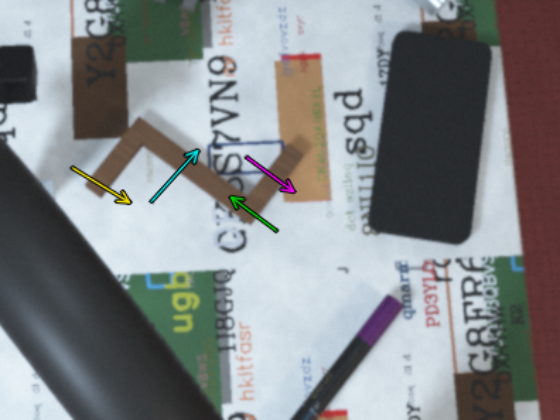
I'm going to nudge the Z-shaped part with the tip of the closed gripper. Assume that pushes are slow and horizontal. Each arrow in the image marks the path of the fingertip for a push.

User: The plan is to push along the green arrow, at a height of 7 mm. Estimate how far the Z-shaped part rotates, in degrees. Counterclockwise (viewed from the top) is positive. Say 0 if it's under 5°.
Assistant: 0

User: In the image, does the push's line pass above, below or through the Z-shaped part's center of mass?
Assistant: Through it

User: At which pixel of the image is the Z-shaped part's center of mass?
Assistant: (194, 170)

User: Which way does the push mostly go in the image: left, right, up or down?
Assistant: left
